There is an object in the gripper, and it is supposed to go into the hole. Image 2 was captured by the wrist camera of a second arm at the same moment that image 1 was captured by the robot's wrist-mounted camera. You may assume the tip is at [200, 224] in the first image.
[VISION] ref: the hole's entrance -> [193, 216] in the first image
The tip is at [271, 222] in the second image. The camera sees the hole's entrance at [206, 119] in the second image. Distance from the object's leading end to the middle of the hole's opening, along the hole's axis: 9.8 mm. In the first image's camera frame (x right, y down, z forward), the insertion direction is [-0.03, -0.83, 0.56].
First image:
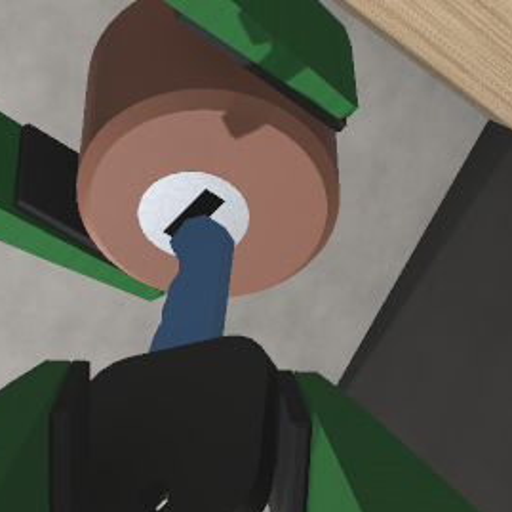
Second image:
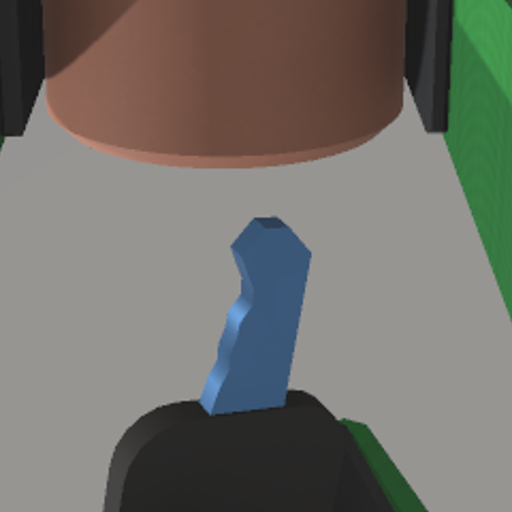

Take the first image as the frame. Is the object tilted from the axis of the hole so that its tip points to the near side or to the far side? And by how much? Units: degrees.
Near side, 7°

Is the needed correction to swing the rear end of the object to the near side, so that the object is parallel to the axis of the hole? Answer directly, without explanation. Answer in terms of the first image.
Yes

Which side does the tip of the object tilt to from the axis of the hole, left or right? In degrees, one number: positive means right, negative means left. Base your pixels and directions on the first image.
5

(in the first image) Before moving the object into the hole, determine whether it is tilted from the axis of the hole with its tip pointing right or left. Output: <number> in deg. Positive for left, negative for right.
-5

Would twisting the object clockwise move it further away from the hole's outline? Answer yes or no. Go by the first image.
Yes

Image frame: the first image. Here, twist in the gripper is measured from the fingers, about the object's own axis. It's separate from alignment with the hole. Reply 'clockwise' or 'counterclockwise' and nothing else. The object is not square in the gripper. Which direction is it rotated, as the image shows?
counterclockwise

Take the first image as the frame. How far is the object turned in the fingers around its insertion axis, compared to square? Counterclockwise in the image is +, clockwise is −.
29°

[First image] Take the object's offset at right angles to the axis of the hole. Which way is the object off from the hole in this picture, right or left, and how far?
Right, 0.9 mm

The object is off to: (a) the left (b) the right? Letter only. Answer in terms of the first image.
b

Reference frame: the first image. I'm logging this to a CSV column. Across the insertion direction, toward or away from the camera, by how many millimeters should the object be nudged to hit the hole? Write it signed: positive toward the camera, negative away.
-7.3

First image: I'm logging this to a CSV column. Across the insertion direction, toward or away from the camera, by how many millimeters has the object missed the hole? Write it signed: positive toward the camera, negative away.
7.3

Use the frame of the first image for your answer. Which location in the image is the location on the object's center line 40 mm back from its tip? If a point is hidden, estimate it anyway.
[162, 496]

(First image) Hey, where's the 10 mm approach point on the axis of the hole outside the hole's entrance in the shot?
[192, 268]

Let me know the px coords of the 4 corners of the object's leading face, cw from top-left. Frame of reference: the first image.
[186, 219], [205, 214], [215, 228], [196, 233]

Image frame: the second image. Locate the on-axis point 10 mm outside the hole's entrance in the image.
[207, 212]

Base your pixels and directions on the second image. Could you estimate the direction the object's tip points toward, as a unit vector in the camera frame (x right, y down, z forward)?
[0.18, -0.94, -0.28]

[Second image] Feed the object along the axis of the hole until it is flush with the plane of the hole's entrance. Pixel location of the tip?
[271, 129]

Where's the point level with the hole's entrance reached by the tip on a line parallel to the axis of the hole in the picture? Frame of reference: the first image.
[201, 173]

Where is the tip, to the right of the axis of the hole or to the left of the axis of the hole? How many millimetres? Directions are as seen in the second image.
Right, 6.5 mm

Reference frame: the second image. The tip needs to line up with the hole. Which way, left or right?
Left

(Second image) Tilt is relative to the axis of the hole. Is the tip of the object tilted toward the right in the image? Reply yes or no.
yes
